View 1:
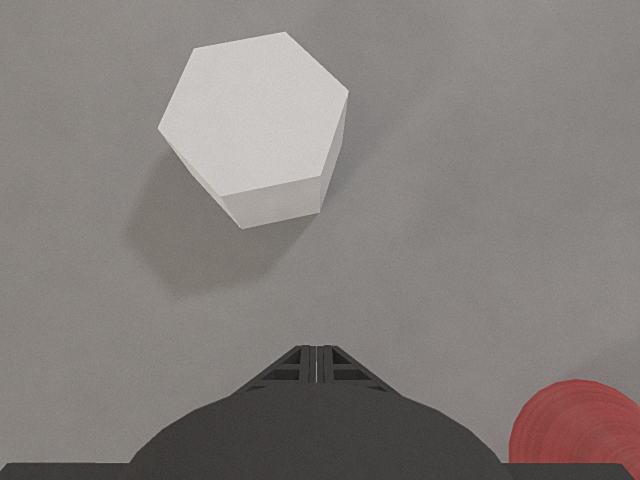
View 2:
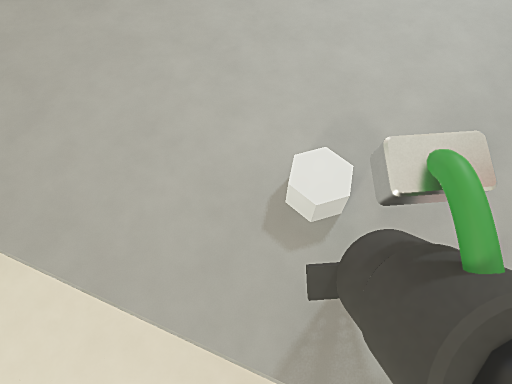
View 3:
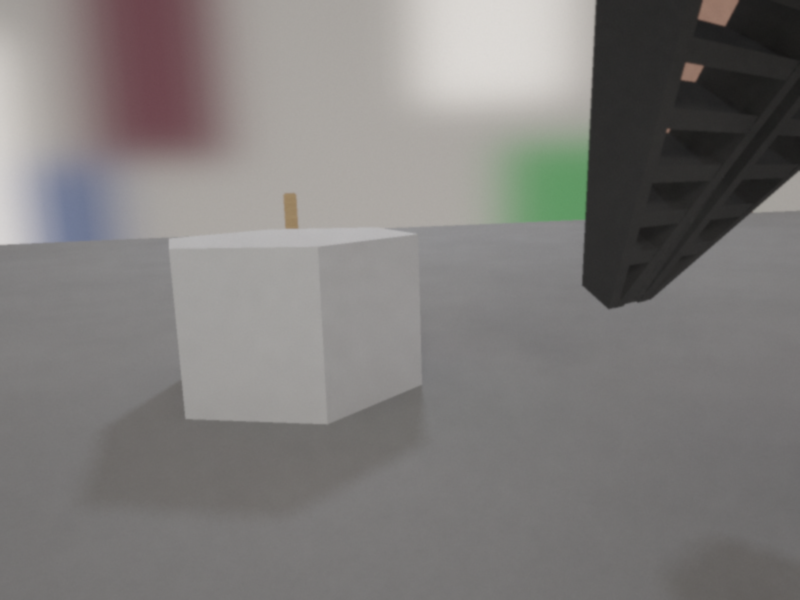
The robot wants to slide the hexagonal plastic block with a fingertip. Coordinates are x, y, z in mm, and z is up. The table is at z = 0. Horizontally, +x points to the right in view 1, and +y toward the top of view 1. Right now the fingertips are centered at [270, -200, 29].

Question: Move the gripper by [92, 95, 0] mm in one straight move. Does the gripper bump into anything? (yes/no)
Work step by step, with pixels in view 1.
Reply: Path of the gripper's tip: [316, 354] to [576, 77]
Height above the table: 29 mm to 29 mm
Nothing is in the way.
Answer: no
